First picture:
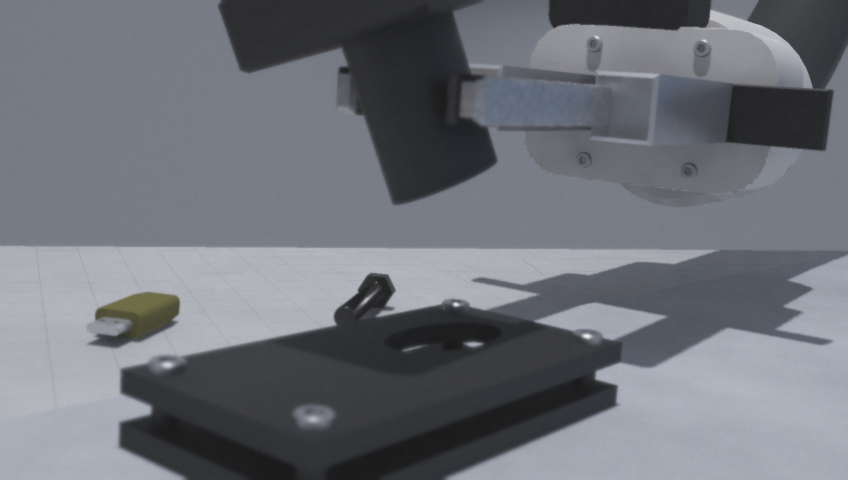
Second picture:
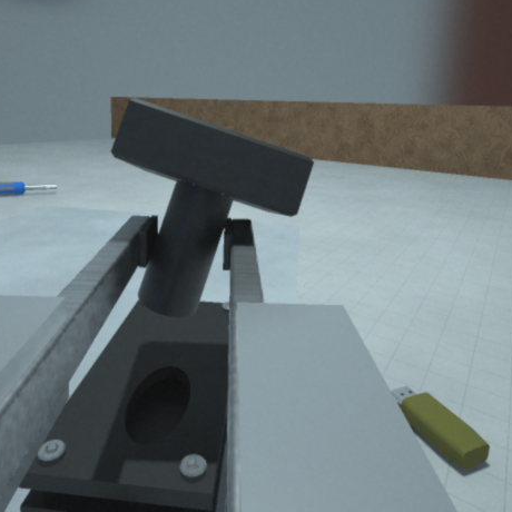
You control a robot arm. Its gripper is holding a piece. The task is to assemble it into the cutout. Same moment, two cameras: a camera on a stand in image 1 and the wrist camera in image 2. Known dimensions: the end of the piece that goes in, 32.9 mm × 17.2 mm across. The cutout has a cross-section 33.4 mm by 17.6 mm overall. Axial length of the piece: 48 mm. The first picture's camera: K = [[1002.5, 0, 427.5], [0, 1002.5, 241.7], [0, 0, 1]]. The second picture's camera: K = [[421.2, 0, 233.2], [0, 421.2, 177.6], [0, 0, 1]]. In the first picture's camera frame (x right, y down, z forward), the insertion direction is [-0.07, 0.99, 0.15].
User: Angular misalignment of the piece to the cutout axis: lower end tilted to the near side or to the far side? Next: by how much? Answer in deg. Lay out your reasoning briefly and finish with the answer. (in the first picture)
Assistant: If it were straight, the piece would be seen about 85° from end-on
It's seen about 83° from end-on
Its upper end leans 85 - 83 = 2° to the near side, so its lower end points to the far side
Answer: Far side, 2 deg
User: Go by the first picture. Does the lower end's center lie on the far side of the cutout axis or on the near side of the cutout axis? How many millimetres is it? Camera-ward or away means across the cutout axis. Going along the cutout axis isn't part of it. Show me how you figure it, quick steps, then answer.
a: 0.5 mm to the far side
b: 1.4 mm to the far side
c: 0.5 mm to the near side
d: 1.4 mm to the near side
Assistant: The first picture: lower end at x=446, y=181, cutout at x=444, y=336
The second picture: lower end at x=168, y=299, cutout at x=159, y=400
Let g be the gap along the axis, d the offset away from the first picture's camera, and s the offset to the right in the first picture
s ≈ -2.1 mm
In the first picture it looks 31.8 mm out along the axis: 0.97 g + 0.24 d = 31.8
In the second picture it looks 25.3 mm out along the axis: 0.79 g - 0.57 d - 0.23 s = 25.3
Solving: g = 32.4 mm, d = 1.4 mm
Answer: b
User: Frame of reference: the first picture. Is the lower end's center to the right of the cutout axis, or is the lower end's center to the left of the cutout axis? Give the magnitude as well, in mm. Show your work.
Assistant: Lower end at x=446, y=181, cutout at x=444, y=336
Gap along the axis ≈ 32.4 mm
Pushed straight in, it lands at x=435, y=333
Its miss has a component of 9.8 px left
Scale that way ≈ 4.76 px/mm
Offset = 9.8 / 4.76 = 2.1 mm
Answer: Left, 2.1 mm
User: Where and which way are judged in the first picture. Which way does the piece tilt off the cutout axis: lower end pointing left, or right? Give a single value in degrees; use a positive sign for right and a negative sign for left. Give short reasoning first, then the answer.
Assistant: Lower end at x=446, y=181
30 mm back along its center line: x=402, y=39
If it were straight, that would be at x=457, y=32
The difference has a component of 54.5 px left
At about 4.97 px/mm, that's 54.5 / 4.97 = 11.0 mm
Its upper end leans asin(11.0 / 30) = 22° that way, so its lower end points right
Answer: +22
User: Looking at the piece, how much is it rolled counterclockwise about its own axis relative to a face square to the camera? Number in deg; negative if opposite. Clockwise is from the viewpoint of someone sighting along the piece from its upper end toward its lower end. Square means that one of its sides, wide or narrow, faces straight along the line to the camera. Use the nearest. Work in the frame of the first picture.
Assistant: -34
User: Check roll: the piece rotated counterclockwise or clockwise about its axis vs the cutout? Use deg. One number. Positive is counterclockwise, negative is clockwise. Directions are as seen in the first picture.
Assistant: +5
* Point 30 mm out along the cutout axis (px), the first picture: x=455, y=194
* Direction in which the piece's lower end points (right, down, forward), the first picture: [0.30, 0.94, 0.18]
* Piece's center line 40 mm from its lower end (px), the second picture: x=213, y=165
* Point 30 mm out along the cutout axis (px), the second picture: x=159, y=306
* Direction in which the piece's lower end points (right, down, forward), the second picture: [-0.32, 0.95, -0.07]
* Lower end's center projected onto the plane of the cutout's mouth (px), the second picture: x=167, y=401
